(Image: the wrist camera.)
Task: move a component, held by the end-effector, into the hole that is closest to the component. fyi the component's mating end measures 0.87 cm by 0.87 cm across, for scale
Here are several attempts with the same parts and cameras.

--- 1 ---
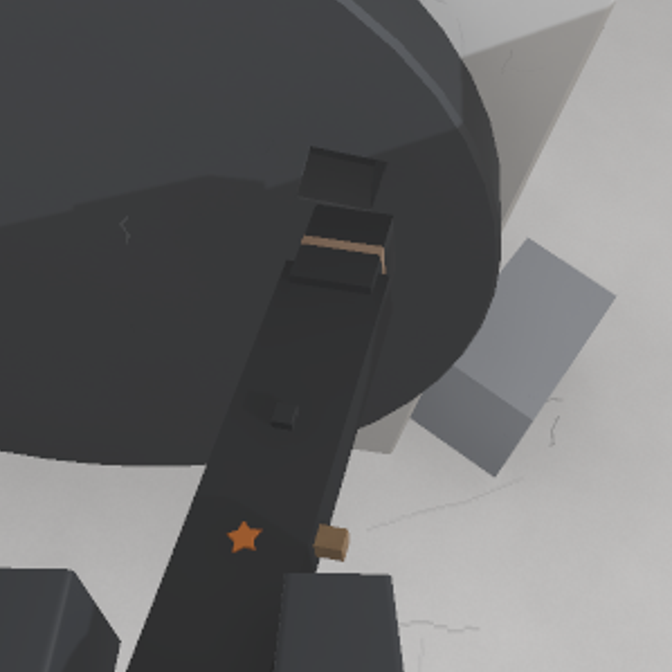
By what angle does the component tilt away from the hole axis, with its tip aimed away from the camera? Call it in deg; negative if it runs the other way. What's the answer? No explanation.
+1

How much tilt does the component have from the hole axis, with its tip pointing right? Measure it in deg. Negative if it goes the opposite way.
+10

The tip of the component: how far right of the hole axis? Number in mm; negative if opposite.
+2.5

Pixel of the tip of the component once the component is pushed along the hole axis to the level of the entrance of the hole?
[363, 168]

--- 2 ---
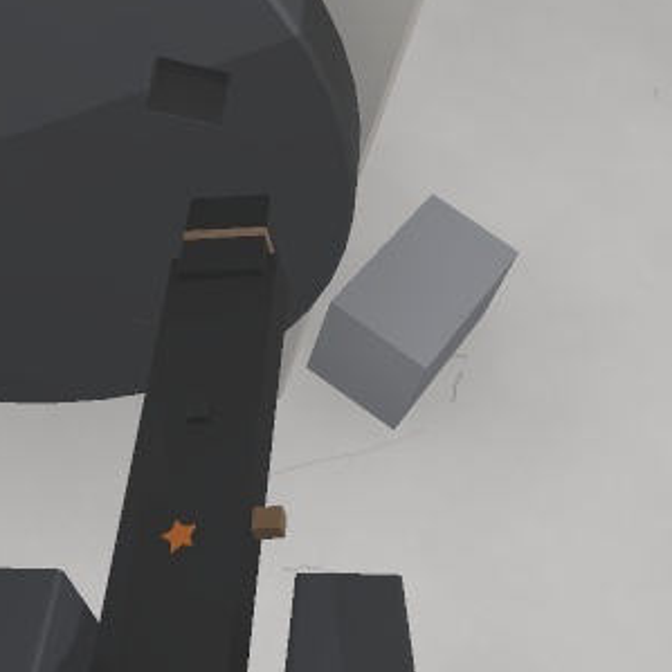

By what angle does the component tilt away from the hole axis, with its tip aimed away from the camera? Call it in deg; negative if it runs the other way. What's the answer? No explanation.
+1

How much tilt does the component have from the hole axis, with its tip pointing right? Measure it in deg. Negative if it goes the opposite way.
-1

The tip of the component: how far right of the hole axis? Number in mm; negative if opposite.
+8.9

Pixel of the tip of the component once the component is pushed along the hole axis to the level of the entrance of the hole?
[259, 108]
